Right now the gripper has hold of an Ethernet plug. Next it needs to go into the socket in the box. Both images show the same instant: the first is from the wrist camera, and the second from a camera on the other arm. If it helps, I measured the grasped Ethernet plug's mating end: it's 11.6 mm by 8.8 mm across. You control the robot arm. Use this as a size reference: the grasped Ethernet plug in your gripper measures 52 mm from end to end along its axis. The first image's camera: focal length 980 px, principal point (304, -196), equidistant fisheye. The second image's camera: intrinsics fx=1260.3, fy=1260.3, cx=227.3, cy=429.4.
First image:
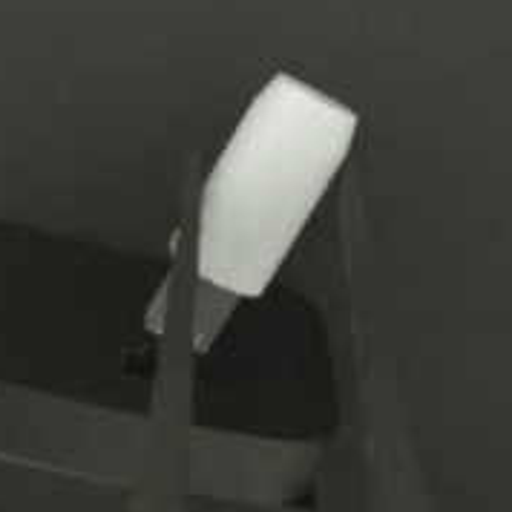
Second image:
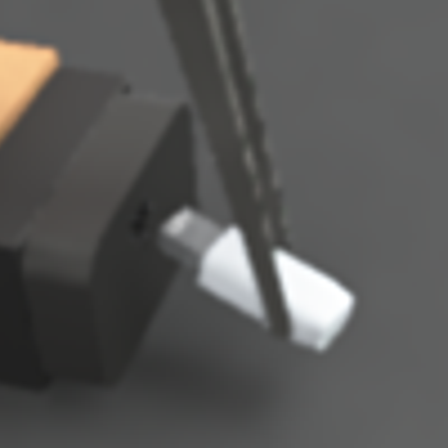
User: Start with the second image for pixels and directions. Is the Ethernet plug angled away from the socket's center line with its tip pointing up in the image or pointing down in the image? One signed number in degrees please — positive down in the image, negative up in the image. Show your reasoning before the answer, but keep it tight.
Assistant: Tip at (171, 227)
50 mm back along its center line: (329, 320)
If it were straight, that would be at (354, 259)
The difference has a component of 64.5 px down in the image
At about 3.92 px/mm, that's 64.5 / 3.92 = 16.5 mm
Its back end leans asin(16.5 / 50) = 19° that way, so its tip points up in the image
Answer: -19

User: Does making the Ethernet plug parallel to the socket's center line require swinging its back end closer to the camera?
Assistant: no
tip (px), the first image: (173, 334)
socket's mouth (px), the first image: (156, 369)
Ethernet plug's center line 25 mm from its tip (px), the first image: (241, 224)
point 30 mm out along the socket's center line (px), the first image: (193, 243)
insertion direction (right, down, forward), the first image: [-0.28, 0.95, 0.11]
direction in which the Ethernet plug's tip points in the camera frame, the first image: [-0.50, 0.86, -0.13]
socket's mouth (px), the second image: (140, 219)
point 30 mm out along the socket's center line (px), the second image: (247, 237)
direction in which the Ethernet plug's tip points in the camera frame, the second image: [-0.82, -0.52, 0.23]
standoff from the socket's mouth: 9.2 mm
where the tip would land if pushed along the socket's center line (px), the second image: (139, 222)
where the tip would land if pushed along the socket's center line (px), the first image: (162, 370)

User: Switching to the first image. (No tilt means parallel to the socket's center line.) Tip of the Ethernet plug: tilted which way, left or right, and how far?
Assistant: 13° to the left

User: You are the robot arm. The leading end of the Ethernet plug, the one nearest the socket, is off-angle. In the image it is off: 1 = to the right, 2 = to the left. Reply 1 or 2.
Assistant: 2
